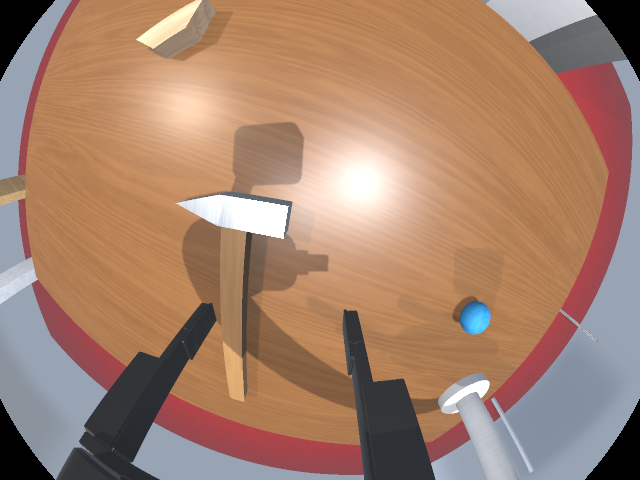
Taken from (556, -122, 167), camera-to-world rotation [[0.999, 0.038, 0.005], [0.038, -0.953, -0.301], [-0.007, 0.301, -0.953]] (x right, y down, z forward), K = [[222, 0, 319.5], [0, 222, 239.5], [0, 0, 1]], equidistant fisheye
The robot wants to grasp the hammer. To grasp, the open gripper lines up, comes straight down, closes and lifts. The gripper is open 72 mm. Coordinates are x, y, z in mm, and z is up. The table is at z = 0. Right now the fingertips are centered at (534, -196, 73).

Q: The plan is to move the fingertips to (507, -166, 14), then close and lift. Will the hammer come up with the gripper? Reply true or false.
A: true
